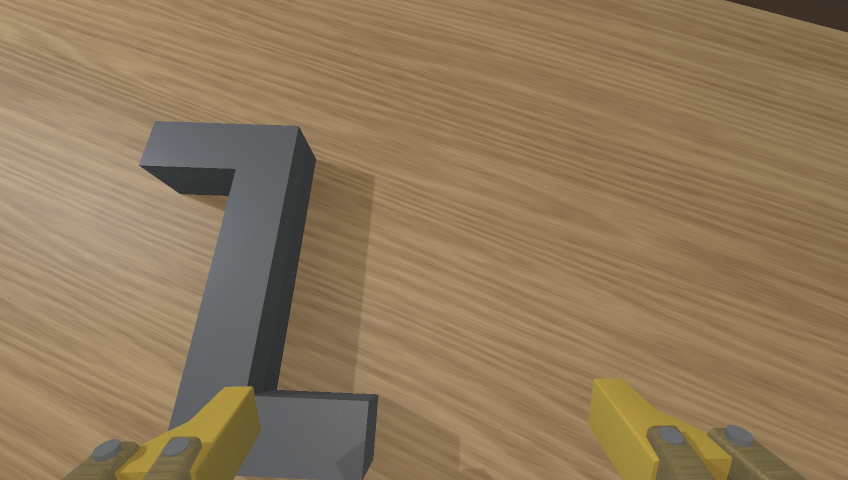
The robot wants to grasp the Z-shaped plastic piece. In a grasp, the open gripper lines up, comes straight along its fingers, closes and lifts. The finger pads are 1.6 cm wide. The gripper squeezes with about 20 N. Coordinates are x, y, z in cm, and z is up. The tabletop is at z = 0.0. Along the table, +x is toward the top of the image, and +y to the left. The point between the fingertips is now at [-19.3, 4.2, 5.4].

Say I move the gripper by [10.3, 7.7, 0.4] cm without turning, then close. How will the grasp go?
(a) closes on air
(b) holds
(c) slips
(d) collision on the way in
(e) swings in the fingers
a

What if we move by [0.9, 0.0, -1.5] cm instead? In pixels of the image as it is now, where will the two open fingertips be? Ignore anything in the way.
[281, 375] and [566, 369]

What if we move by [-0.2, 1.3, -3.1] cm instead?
[258, 406] and [519, 400]

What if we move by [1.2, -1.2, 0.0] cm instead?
[304, 366] and [624, 359]

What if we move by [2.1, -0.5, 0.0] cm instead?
[284, 333] and [595, 327]

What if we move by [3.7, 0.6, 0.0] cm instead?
[257, 285] and [554, 279]

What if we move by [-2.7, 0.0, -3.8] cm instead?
[292, 478] and [555, 472]

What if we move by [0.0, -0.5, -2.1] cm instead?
[300, 402] and [578, 395]

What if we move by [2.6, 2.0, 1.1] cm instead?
[184, 313] and [523, 306]
